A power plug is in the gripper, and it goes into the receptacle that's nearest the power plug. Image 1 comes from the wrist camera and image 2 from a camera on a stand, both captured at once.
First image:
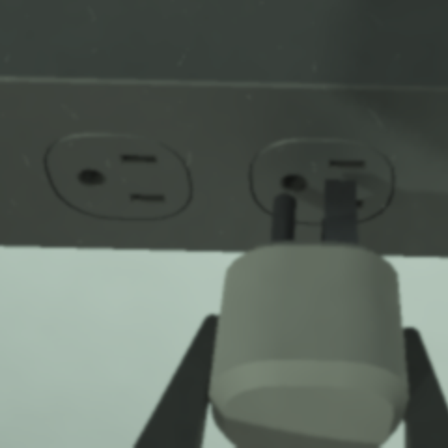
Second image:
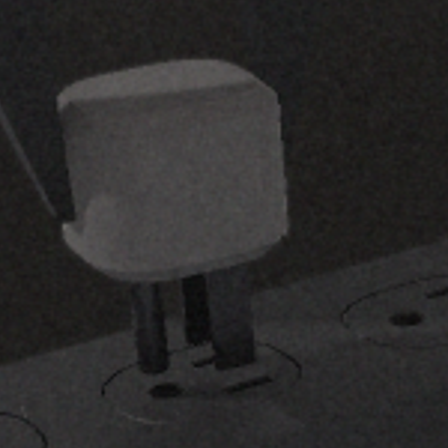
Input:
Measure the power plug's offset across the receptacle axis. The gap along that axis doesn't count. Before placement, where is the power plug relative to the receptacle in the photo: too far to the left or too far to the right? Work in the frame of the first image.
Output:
It's too far to the left.

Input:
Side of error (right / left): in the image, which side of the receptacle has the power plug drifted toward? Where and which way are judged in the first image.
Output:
Left

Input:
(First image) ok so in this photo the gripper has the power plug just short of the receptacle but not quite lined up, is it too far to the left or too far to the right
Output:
too far to the left

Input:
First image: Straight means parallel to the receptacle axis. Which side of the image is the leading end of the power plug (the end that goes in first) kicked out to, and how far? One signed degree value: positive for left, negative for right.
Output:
2°

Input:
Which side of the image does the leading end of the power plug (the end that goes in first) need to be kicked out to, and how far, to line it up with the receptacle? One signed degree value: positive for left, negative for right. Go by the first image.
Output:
-2°
